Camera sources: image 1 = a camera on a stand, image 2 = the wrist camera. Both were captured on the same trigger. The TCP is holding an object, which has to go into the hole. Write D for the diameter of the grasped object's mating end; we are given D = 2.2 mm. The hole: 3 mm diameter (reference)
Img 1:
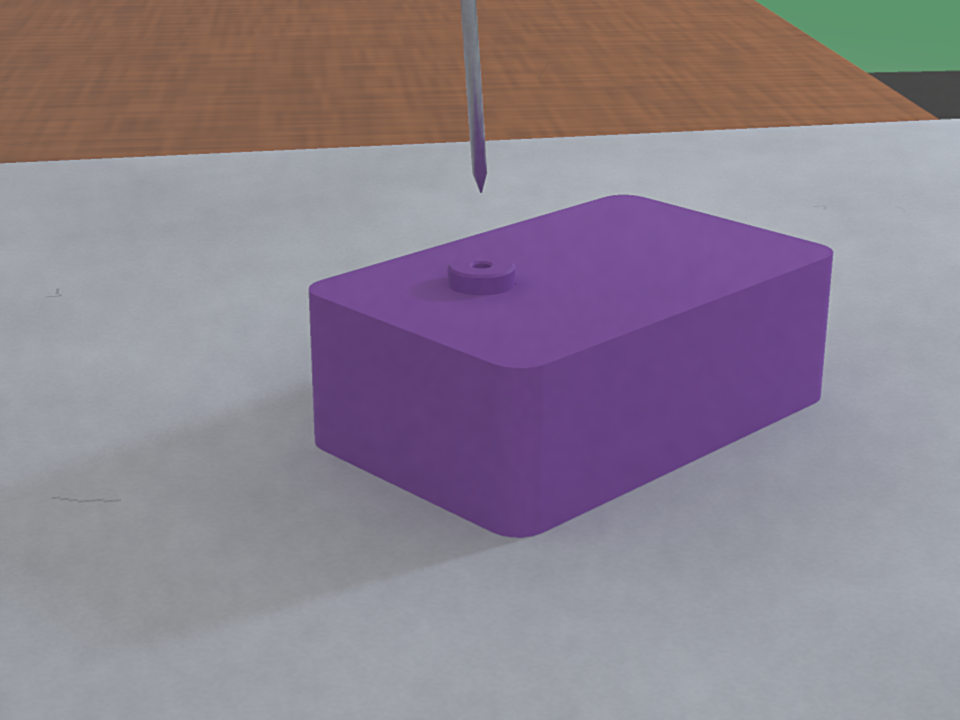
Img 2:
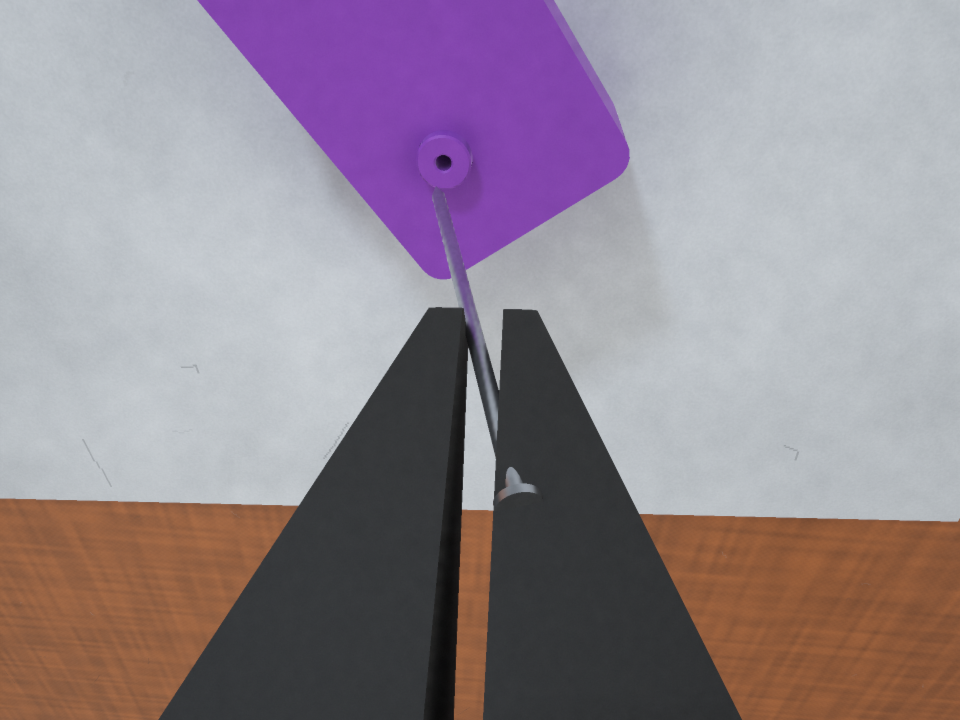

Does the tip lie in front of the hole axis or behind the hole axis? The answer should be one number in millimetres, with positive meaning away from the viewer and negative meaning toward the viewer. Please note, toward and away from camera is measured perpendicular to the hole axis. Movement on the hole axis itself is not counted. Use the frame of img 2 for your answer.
0.1
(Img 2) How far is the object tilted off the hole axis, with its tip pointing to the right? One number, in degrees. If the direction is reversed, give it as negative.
-14.6
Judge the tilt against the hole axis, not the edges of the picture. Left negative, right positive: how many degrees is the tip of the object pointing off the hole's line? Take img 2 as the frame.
-14.6°
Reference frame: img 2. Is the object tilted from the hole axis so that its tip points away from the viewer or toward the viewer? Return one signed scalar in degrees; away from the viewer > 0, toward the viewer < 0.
-1.1
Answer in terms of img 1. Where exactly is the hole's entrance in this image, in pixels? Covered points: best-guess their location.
(481, 264)
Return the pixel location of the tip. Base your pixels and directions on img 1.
(481, 192)
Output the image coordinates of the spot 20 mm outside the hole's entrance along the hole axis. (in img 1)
(481, 134)
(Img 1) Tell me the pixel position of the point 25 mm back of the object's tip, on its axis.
(470, 36)
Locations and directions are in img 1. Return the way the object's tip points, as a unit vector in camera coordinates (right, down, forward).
[0.06, 0.81, 0.59]
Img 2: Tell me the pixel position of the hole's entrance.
(443, 163)
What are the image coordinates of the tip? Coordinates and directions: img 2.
(436, 187)
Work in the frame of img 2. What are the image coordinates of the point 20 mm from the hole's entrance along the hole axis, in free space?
(429, 207)
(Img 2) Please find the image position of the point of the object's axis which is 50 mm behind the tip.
(488, 390)
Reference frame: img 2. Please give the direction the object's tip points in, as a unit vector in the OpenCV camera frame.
[-0.17, -0.66, 0.73]
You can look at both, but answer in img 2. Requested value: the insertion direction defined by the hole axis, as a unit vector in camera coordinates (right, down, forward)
[0.07, -0.59, 0.81]
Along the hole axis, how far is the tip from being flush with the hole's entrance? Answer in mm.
11.3 mm
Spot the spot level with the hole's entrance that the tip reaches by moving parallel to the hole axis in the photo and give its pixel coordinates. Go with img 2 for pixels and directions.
(443, 163)
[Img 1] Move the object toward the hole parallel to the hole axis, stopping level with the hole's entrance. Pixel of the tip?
(480, 264)
